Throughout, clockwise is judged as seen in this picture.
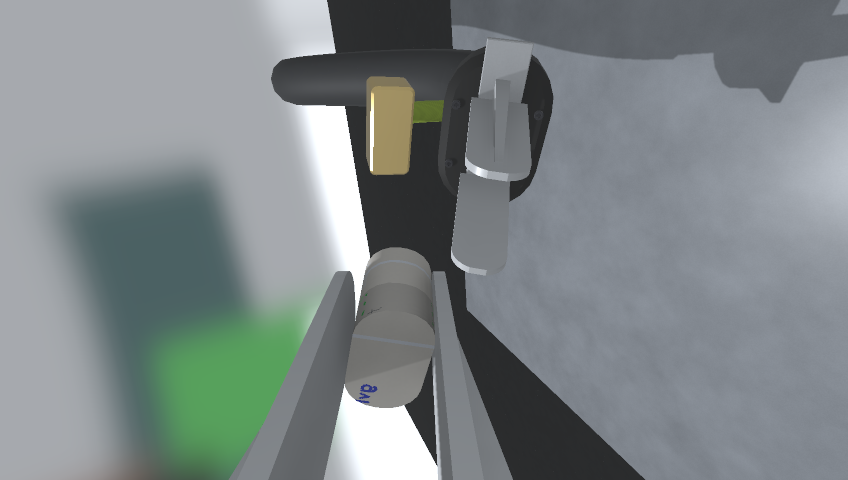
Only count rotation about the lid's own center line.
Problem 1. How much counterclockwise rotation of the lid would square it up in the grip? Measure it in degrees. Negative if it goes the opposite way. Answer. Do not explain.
11
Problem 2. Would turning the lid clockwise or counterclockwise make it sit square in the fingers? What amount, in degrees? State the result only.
11° counterclockwise
